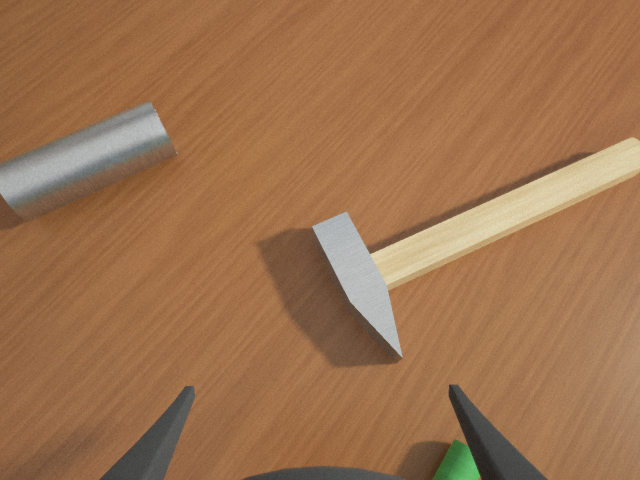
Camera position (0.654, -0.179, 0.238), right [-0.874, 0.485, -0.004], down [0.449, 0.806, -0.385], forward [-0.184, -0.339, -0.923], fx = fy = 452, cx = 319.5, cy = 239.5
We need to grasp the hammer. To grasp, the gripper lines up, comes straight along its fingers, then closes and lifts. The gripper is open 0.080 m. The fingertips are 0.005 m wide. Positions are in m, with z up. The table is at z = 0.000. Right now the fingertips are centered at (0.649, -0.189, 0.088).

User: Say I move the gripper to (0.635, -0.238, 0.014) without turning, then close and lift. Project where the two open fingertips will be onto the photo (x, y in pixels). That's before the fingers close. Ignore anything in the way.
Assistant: (220, 299) and (377, 298)

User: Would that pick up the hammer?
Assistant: No.
